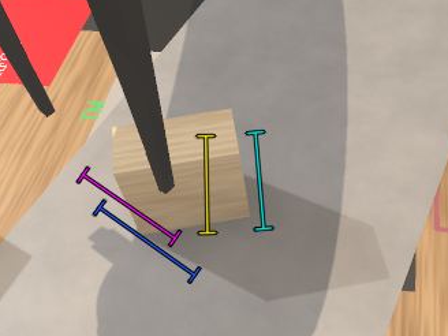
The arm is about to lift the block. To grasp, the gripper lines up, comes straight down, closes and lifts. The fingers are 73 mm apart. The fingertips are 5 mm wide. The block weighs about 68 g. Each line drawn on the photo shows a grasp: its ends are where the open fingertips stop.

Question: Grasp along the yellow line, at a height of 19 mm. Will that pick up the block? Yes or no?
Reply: Yes
